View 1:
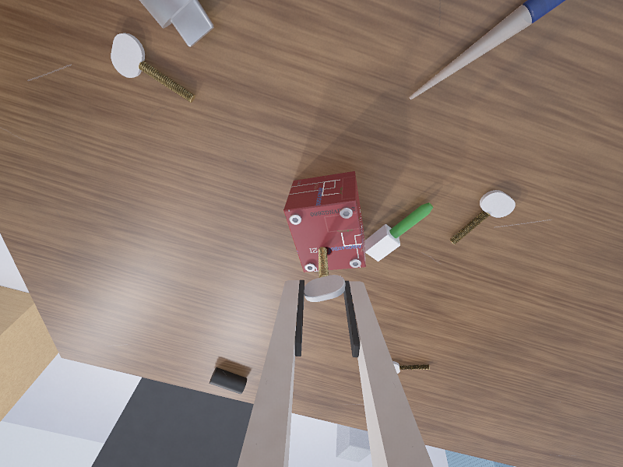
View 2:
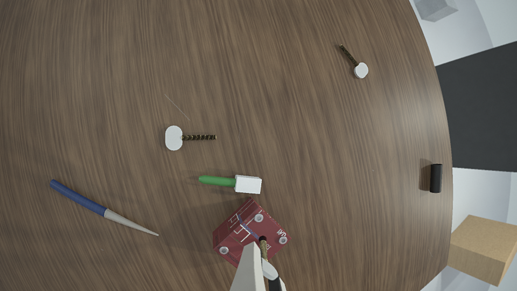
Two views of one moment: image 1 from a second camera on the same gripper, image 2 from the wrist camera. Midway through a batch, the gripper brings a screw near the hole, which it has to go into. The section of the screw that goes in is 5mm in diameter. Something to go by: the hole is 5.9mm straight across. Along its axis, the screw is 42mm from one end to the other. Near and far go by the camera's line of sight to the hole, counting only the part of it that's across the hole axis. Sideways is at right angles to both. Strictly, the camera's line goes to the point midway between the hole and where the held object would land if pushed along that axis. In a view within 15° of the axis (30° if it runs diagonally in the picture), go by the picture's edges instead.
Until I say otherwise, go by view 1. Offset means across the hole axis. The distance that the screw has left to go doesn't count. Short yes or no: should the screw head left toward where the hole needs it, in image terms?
No
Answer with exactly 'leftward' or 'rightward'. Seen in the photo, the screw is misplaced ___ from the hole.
leftward
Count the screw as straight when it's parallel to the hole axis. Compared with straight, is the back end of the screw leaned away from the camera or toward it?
Toward the camera
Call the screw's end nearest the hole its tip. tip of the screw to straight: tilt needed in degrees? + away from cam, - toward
-11°
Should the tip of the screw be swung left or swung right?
It should be swung right.
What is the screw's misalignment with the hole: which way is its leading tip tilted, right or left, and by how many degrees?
Left, 5 degrees
